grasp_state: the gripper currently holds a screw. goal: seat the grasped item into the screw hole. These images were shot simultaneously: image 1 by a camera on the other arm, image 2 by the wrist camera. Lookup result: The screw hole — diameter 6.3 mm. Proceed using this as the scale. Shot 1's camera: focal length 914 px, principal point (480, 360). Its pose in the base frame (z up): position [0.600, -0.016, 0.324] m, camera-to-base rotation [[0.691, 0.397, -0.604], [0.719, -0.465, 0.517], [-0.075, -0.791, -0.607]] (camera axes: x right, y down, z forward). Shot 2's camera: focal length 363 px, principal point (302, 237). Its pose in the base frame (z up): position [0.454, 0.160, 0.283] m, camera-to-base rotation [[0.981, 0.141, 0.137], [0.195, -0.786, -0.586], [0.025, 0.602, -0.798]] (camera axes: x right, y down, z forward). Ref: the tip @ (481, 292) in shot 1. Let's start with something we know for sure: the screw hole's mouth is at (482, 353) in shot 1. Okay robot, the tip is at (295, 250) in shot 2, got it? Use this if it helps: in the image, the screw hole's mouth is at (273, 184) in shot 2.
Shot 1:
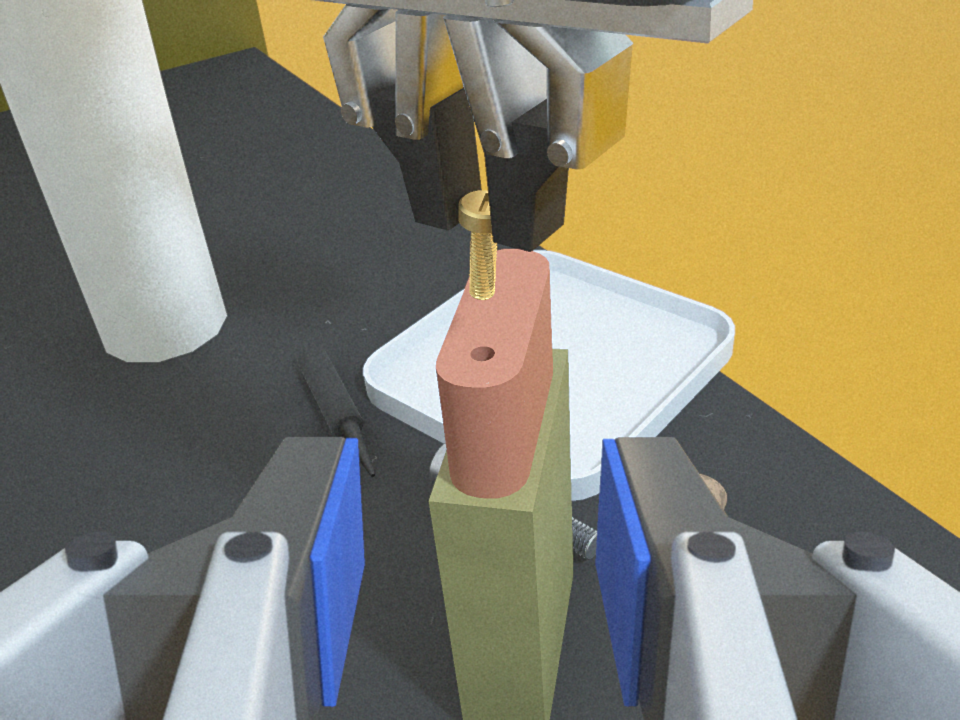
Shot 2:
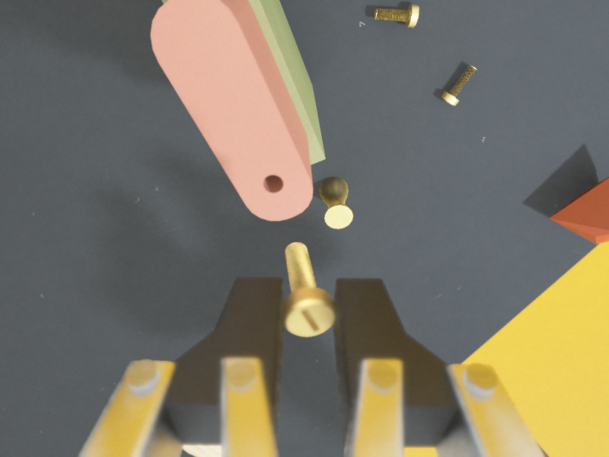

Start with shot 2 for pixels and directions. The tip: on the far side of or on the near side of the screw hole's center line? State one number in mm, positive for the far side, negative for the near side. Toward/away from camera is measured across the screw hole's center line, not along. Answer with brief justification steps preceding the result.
Shot 2: tip at (295, 250), screw hole at (273, 184)
Shot 1: tip at (481, 292), screw hole at (482, 353)
Let g be the gap along the axis, d the offset away from shot 2's camera, and s the offset to the right in shot 2
s ≈ 7.0 mm
In shot 2 it looks 16.9 mm out along the axis: 0.48 g + 0.88 d - 0.06 s = 16.9
In shot 1 it looks 14.0 mm out along the axis: 0.8 g - 0.45 d - 0.39 s = 14.0
Solving: g = 24.5 mm, d = 6.3 mm
Answer: 6.3
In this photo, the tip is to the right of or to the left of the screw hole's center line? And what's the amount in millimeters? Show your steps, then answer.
Tip at (295, 250), screw hole at (273, 184)
Gap along the axis ≈ 24.5 mm
Pushed straight in, it lands at (295, 202)
Its miss has a component of 22.3 px right
Scale that way ≈ 3.2 px/mm
Offset = 22.3 / 3.2 = 7.0 mm
Answer: Right, 7.0 mm
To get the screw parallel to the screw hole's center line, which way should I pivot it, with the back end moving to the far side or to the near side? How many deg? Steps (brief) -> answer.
Tip at (295, 250)
20 mm back along its center line: (307, 306)
If it were straight, that would be at (297, 307)
The difference has a component of 1.1 px to the near side
At about 3.11 px/mm, that's 1.1 / 3.11 = 0.4 mm
Its back end leans asin(0.4 / 20) = 1° that way, so its tip points to the far side
Answer: Far side, 1°
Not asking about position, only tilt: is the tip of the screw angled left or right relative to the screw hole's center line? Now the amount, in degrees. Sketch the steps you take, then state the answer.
Tip at (295, 250)
20 mm back along its center line: (307, 306)
If it were straight, that would be at (297, 307)
The difference has a component of 10.5 px right
At about 4.52 px/mm, that's 10.5 / 4.52 = 2.3 mm
Its back end leans asin(2.3 / 20) = 7° that way, so its tip points left
Answer: Left, 7°
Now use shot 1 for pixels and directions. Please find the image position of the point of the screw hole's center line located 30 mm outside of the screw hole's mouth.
(473, 252)
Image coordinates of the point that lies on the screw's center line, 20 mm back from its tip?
(484, 218)
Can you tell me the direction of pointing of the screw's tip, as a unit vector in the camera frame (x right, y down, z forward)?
[-0.03, 0.76, 0.65]
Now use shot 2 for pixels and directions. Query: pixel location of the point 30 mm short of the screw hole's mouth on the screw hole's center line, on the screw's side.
(268, 244)
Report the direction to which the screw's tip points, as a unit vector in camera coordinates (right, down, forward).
[-0.14, -0.59, 0.80]
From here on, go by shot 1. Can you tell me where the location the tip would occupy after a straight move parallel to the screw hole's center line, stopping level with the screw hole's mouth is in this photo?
(489, 375)
